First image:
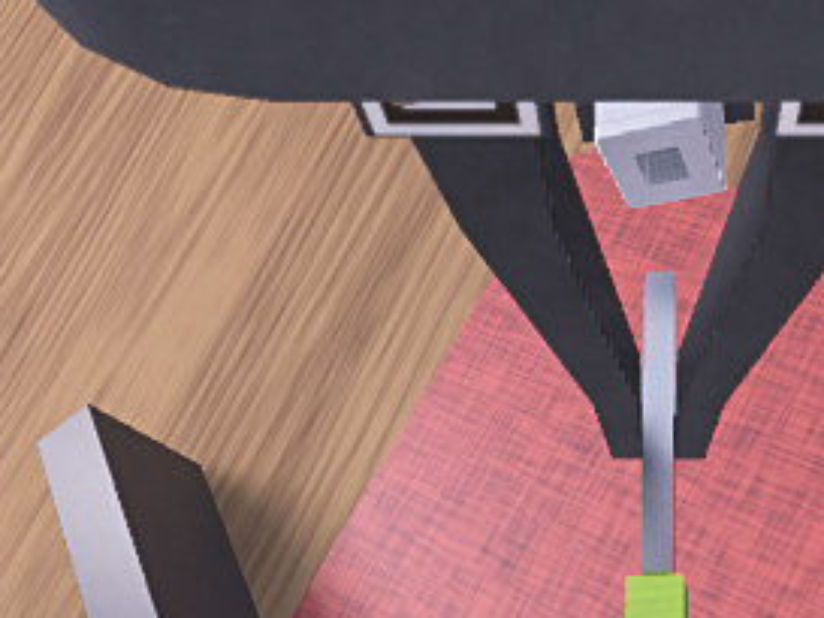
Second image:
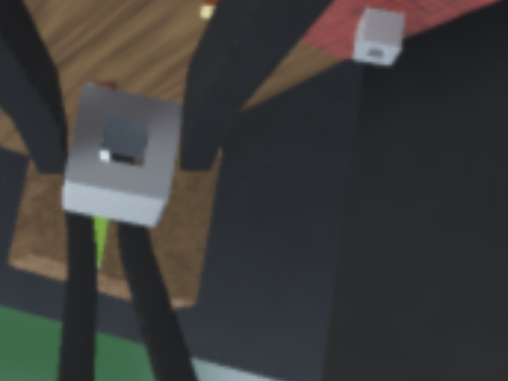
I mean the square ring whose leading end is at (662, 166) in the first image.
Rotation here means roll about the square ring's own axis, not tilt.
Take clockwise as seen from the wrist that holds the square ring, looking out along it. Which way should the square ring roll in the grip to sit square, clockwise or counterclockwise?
Counterclockwise

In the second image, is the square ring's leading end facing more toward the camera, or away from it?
Away

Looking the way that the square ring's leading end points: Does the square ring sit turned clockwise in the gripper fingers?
Yes

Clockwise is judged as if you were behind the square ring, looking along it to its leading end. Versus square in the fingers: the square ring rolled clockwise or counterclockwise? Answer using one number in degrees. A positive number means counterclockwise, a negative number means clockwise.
-11

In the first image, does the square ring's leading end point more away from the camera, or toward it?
Toward

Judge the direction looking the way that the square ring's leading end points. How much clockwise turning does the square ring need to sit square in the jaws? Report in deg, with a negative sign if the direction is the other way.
-11
